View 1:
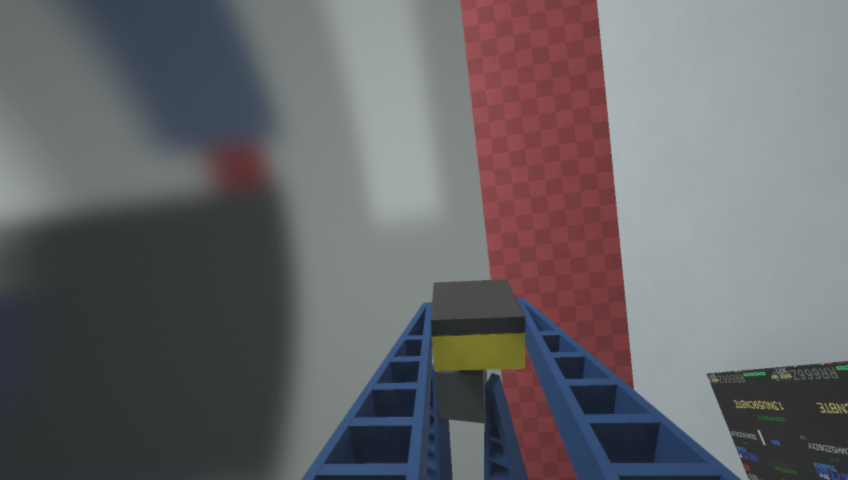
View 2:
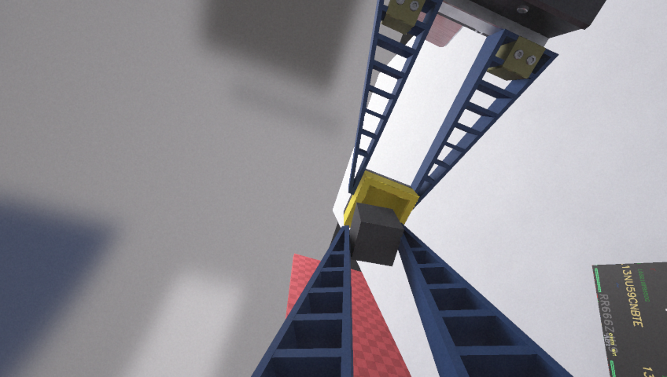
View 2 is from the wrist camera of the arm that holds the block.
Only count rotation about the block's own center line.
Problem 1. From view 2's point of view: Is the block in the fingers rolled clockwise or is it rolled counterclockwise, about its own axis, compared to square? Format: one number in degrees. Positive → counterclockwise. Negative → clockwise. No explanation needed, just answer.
-16.1
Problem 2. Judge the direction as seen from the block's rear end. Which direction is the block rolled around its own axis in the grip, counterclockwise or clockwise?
Clockwise
